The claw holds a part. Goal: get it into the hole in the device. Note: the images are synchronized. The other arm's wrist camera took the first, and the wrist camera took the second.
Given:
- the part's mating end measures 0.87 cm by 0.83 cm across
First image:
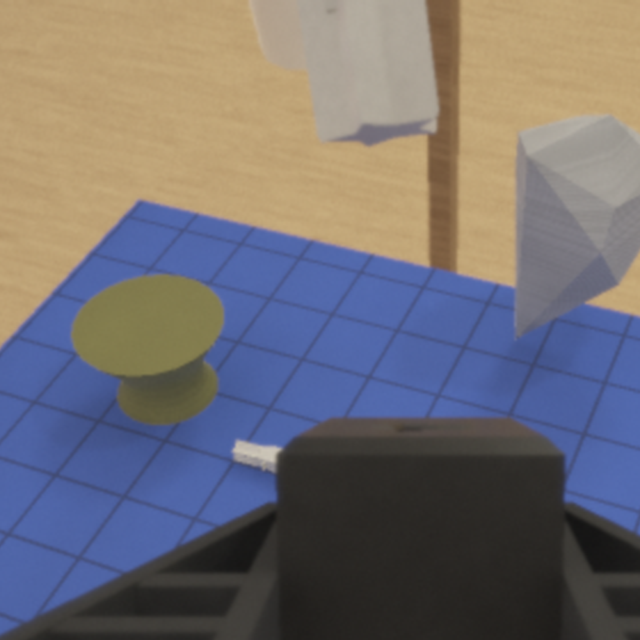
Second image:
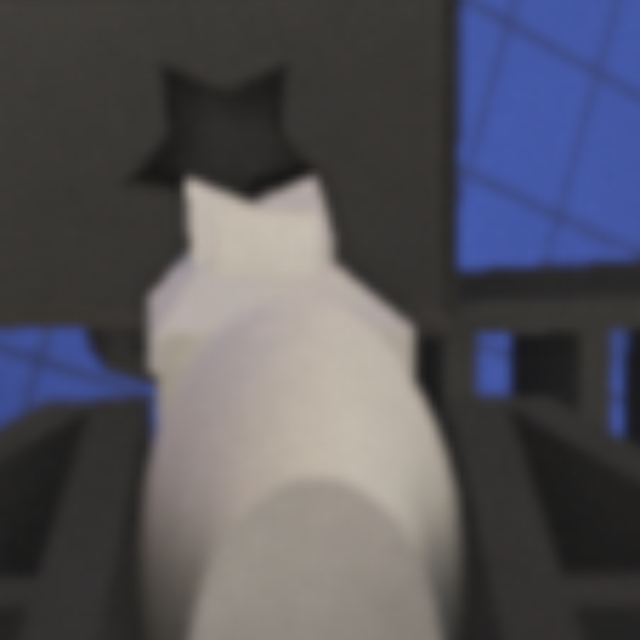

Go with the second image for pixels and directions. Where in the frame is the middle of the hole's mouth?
[224, 150]
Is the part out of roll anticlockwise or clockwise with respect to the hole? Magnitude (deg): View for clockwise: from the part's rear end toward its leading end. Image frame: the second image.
0°
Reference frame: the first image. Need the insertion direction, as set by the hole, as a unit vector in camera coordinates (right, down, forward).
[0.00, 0.98, 0.17]
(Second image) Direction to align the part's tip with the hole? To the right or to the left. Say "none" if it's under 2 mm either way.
none
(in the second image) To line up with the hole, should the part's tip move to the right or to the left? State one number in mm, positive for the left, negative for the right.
1.2
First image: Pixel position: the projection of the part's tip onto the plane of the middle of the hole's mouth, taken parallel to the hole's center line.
[386, 428]
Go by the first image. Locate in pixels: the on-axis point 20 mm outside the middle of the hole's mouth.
[424, 136]
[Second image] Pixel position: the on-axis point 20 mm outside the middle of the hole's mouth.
[223, 197]
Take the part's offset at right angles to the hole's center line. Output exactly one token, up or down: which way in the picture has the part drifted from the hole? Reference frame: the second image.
down
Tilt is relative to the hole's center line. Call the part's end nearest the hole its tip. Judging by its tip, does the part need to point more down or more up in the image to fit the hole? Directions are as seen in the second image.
down
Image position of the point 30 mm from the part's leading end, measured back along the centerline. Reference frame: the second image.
[292, 523]
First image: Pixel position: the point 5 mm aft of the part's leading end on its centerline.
[374, 54]
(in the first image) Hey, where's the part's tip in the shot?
[384, 133]
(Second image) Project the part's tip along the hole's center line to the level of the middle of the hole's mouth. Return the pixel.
[247, 203]
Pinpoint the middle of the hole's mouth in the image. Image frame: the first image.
[424, 427]
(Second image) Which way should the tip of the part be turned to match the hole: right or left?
Right
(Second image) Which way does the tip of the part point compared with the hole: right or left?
Left
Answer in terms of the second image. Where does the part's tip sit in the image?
[251, 260]
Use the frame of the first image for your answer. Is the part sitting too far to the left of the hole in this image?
Yes
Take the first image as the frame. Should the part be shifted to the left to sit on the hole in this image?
No
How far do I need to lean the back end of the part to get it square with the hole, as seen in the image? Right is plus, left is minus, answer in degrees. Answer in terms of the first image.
8°
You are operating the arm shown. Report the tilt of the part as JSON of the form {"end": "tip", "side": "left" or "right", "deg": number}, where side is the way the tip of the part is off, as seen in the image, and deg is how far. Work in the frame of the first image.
{"end": "tip", "side": "right", "deg": 8}
